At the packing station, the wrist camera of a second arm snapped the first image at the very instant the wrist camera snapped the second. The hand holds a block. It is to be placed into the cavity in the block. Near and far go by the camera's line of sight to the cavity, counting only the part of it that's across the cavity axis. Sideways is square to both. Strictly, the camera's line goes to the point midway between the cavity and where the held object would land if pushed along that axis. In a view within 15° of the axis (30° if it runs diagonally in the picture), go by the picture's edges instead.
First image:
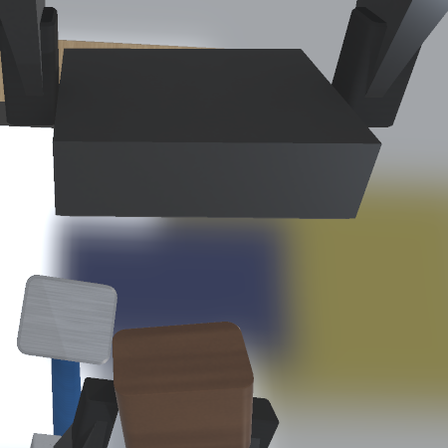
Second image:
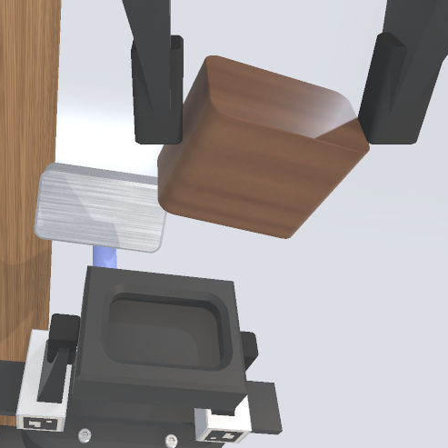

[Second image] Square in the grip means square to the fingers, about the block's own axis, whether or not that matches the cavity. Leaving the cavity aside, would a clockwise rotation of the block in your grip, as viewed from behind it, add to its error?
No
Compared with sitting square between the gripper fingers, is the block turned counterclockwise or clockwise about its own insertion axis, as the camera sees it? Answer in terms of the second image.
Counterclockwise
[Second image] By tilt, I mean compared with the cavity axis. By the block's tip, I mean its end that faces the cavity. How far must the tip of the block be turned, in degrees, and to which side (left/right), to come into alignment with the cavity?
8 degrees, right
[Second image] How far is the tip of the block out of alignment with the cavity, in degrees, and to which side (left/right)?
8 degrees, left
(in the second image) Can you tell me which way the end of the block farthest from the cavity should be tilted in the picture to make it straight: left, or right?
Left
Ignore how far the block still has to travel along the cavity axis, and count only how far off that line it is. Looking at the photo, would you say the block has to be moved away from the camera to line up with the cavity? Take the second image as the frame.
No
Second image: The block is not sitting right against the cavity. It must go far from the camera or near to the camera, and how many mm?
Near to the camera, by 5.1 mm.
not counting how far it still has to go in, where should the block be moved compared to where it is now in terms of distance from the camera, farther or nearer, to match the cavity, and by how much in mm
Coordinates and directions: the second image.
nearer, 5.1 mm
